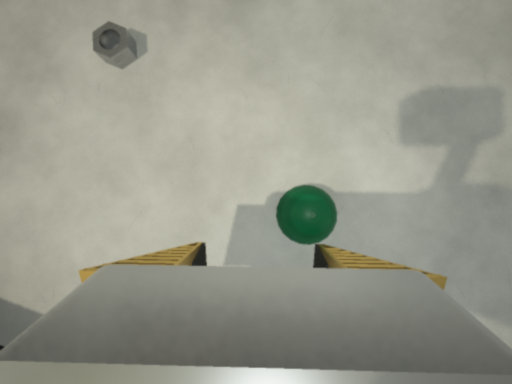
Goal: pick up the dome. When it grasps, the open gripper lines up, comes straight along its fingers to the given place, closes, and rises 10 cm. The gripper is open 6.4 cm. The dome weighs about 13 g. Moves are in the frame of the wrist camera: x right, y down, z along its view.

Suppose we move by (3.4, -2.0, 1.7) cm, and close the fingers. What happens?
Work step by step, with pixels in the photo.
Open fingertips: (262, 218) and (358, 219)
Their height above the table: 1.5 cm
Way in: clear.
The fingers overlap it by 0.7 cm from their tips.
They meet a corner or a slope.
That's too steep for friction to hold.
Answer: It slips out of the fingers as they lift.

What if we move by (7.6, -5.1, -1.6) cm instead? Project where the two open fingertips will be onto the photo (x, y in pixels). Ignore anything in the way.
(344, 167) and (468, 168)

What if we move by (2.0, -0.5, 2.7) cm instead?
(242, 237) and (331, 239)
